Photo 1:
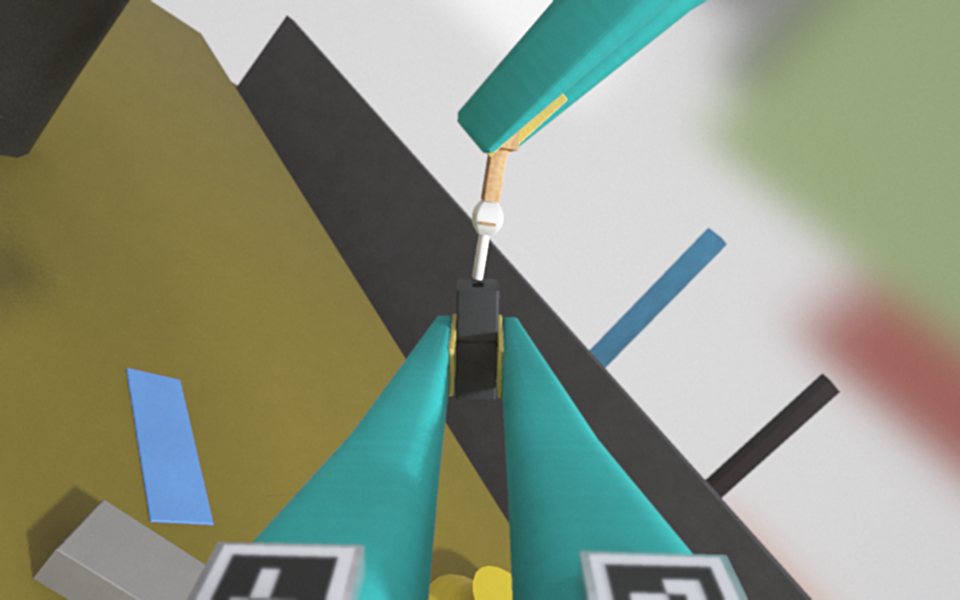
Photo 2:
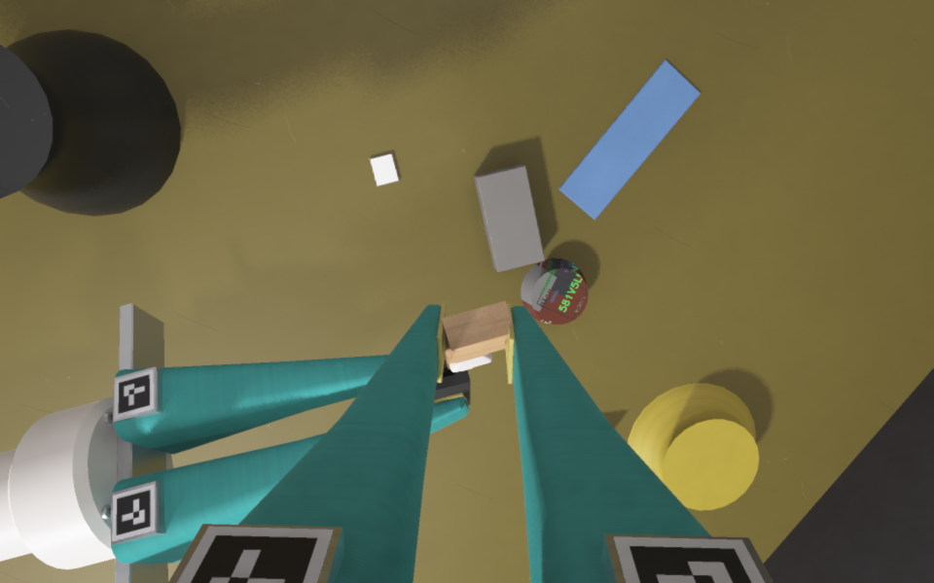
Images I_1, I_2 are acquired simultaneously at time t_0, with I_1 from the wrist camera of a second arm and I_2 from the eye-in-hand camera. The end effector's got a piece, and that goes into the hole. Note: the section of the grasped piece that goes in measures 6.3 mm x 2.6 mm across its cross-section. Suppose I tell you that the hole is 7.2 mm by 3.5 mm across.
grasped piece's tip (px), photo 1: [477, 277]
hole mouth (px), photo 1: [477, 284]
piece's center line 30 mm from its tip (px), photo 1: [494, 172]
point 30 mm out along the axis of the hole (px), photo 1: [480, 173]
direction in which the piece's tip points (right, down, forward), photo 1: [-0.16, 0.97, 0.19]
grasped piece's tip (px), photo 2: [465, 366]
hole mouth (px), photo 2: [446, 371]
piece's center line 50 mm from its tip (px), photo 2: [477, 330]
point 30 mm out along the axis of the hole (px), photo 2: [442, 341]
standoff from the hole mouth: 0.4 mm
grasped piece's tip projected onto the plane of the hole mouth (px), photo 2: [465, 366]
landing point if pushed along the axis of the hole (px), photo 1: [477, 279]
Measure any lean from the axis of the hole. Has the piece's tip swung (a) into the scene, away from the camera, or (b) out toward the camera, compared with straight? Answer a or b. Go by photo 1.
b
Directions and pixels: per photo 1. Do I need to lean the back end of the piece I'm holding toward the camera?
Yes.
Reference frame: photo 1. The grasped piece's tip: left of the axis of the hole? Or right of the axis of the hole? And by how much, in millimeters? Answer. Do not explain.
left, 0.2 mm
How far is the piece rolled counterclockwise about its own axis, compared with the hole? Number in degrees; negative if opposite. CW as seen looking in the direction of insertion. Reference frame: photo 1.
3
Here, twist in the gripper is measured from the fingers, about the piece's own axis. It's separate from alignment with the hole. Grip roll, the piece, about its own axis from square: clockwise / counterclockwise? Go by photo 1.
counterclockwise
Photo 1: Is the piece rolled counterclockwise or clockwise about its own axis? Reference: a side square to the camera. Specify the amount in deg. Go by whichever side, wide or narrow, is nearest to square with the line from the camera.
counterclockwise, 5°
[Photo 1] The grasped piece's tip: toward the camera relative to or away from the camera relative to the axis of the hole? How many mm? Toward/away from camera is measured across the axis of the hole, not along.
away, 7.2 mm
